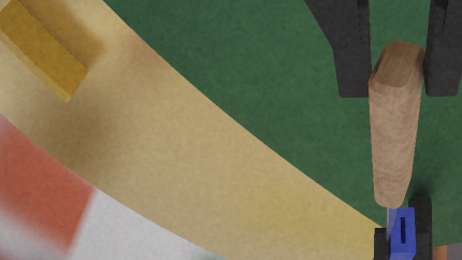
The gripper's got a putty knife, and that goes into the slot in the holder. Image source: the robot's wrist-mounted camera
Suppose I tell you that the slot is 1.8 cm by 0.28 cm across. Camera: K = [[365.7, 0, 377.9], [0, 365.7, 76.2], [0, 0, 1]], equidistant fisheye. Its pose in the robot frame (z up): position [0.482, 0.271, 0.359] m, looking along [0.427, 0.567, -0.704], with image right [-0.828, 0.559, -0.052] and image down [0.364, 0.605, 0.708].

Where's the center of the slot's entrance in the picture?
[403, 229]
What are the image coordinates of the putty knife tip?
[391, 230]
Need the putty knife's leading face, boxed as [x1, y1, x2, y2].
[386, 218, 395, 241]
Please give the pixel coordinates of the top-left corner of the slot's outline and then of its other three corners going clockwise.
[400, 216], [404, 216], [405, 243], [401, 243]
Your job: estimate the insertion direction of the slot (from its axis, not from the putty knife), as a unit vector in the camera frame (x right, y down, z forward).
[-0.03, 0.65, 0.76]
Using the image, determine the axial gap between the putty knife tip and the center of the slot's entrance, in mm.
0.4 mm
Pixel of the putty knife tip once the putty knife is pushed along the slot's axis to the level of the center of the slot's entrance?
[391, 230]
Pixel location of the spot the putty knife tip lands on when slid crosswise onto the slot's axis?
[403, 229]
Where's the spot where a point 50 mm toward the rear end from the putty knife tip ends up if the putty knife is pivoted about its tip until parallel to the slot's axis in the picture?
[397, 201]
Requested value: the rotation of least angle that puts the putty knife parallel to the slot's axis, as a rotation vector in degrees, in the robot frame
[-2, 1, -3]
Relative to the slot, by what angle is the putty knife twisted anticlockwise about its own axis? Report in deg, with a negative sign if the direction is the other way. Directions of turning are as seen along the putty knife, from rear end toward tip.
-19
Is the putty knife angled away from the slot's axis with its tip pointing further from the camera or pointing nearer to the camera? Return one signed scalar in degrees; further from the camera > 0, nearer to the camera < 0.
-2
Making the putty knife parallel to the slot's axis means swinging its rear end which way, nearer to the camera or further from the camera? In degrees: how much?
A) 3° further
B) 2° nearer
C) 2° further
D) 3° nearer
B
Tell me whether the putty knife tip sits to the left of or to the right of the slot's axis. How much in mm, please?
left, 7.1 mm
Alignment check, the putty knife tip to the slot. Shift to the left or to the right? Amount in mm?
right, 7.1 mm
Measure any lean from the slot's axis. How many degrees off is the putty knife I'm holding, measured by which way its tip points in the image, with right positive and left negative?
3°
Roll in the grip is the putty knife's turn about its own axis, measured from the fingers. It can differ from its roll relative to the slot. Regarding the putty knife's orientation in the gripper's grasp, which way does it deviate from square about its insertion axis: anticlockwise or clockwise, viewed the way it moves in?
Clockwise
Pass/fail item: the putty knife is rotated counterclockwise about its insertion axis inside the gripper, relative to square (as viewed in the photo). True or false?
False
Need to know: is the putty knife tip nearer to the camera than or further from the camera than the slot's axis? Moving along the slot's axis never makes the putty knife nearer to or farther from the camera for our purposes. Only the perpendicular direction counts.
nearer
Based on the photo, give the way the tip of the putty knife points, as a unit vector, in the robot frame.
[0.55, 0.84, -0.03]
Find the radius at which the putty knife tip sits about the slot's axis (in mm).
7.5 mm
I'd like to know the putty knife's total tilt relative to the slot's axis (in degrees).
3°
